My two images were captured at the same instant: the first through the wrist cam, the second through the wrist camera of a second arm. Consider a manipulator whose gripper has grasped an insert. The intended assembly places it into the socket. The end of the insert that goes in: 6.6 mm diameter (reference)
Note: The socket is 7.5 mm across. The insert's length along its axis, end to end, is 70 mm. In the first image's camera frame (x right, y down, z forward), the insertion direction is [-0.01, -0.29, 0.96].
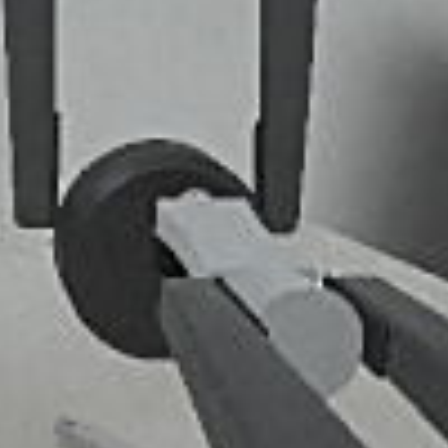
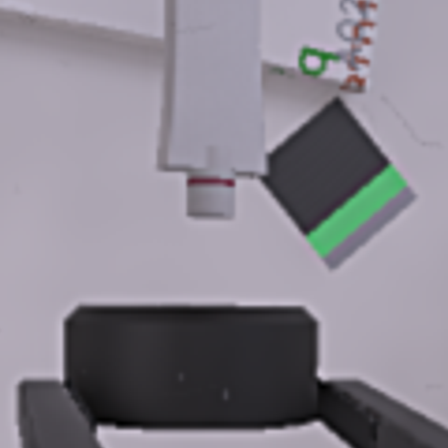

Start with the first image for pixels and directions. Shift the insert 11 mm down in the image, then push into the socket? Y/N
No. Tilt the insert's rear end 3 degrees right, pivoting on its tip. Then make that move, and slide it straight in.
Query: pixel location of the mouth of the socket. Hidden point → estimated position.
(176, 258)
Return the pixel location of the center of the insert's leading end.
(194, 209)
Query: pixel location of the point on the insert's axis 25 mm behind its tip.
(225, 247)
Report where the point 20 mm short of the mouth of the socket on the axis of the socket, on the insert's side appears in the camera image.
(203, 291)
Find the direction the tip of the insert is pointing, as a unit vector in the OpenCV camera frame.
[0.04, -0.29, 0.96]
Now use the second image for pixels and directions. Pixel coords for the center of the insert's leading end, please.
(210, 216)
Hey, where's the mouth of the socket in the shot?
(186, 305)
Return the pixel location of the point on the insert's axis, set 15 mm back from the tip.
(212, 105)
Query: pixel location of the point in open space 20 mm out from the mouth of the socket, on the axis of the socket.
(184, 165)
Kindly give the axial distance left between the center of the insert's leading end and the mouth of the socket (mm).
12
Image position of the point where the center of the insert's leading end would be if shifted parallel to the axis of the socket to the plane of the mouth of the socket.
(211, 305)
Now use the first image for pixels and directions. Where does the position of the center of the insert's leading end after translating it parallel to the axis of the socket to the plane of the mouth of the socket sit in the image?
(179, 194)
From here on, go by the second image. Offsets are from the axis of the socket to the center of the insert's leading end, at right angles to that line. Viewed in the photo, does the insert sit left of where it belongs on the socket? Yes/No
No
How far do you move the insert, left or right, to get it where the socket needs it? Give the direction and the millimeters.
4 mm left
